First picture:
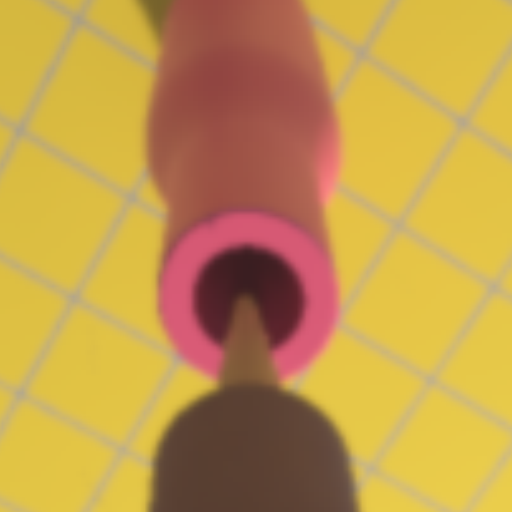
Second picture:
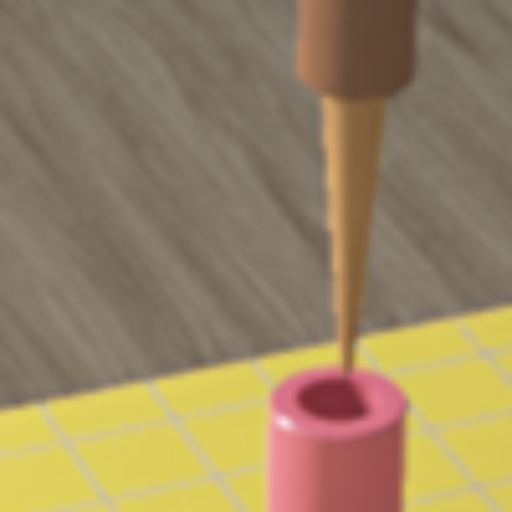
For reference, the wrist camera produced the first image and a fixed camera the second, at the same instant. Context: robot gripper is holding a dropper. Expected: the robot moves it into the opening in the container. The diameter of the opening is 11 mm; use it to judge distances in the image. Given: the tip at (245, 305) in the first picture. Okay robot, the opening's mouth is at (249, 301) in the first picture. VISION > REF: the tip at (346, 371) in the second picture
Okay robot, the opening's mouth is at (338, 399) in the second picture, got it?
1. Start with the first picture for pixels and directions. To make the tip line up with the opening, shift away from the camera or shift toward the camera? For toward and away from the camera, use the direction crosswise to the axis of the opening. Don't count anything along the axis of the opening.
Away
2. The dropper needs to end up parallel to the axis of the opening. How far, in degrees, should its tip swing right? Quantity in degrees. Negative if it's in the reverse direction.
0
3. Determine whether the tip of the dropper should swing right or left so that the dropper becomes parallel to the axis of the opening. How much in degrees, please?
0 deg
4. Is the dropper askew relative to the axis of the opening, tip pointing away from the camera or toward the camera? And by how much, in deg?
Away, 1 deg
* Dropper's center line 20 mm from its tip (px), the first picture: (248, 375)
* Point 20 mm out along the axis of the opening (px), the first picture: (251, 370)
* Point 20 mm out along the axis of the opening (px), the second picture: (342, 261)
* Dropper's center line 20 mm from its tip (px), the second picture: (351, 233)
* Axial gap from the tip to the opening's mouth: 4 mm
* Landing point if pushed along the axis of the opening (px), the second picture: (346, 400)
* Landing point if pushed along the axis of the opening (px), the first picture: (245, 291)
